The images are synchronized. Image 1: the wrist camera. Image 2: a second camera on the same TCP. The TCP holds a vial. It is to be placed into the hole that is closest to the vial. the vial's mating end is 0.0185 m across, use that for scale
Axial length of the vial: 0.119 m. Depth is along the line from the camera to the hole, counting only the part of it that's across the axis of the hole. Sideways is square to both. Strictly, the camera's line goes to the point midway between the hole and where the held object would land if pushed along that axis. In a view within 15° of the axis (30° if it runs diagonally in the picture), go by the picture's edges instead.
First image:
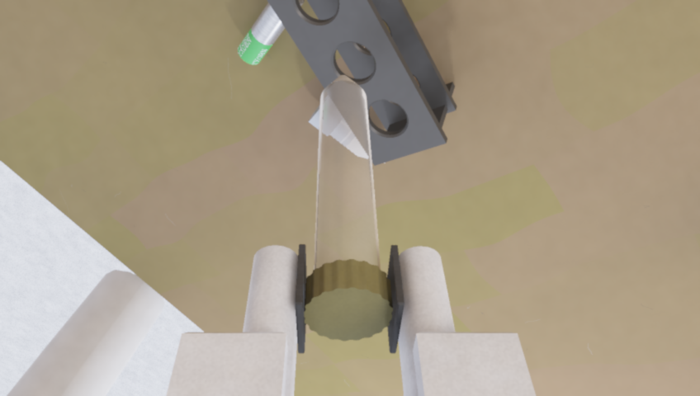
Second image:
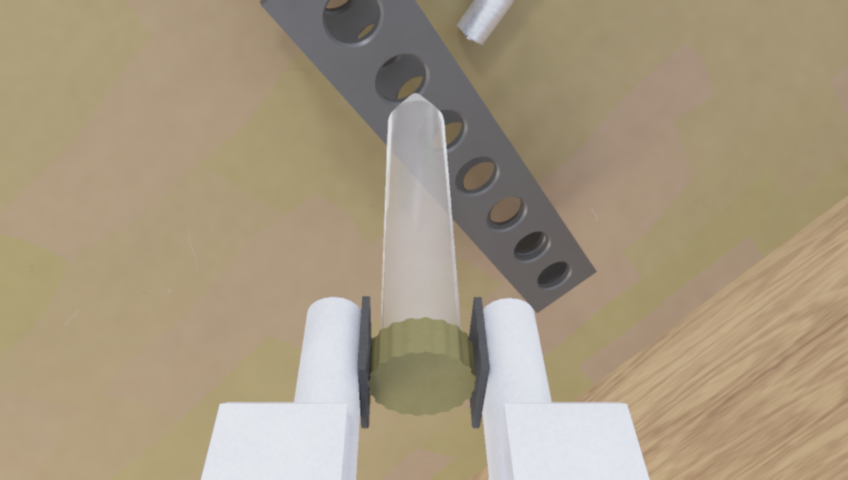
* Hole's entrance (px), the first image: [353, 63]
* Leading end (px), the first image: [343, 79]
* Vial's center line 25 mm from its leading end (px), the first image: [343, 112]
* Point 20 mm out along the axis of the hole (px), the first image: [339, 86]
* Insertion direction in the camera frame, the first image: [0.29, -0.64, 0.71]
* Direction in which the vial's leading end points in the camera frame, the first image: [-0.02, -0.67, 0.74]
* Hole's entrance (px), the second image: [402, 80]
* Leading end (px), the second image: [415, 99]
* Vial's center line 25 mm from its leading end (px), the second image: [416, 139]
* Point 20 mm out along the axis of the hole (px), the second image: [420, 106]
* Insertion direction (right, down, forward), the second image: [-0.34, -0.63, 0.70]
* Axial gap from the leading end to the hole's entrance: 14.6 mm
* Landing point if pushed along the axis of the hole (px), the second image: [402, 80]
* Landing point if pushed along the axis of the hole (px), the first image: [353, 63]

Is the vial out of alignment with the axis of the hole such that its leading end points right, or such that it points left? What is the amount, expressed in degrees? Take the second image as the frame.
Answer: 16° right

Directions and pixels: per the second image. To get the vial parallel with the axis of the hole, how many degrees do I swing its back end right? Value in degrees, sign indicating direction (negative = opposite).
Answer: +16
